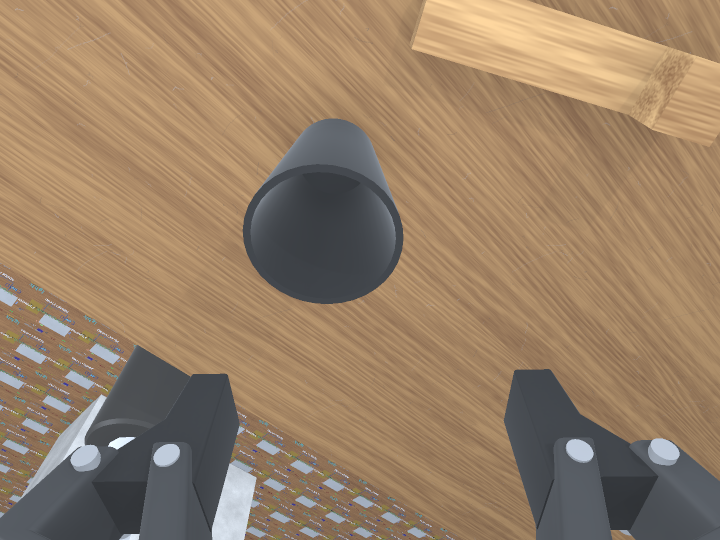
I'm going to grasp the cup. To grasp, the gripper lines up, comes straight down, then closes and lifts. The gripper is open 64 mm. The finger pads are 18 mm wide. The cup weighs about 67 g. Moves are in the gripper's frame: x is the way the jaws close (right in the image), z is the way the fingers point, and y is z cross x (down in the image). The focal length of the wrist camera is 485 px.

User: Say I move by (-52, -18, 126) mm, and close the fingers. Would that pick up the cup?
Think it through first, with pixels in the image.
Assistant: Open fingertips: (171, 147) and (319, 144)
Their height above the table: 91 mm
Way in: a finger hits the cup at (336, 173).
Answer: No
